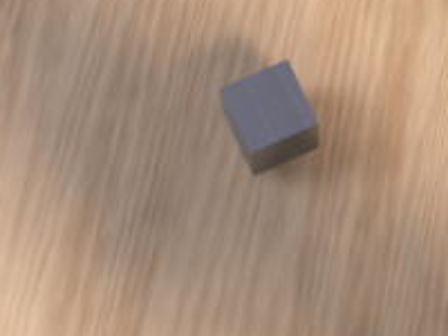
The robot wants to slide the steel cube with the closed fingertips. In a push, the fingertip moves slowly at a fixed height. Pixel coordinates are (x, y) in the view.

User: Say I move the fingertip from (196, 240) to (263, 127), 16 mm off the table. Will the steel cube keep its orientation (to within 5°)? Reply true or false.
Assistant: false
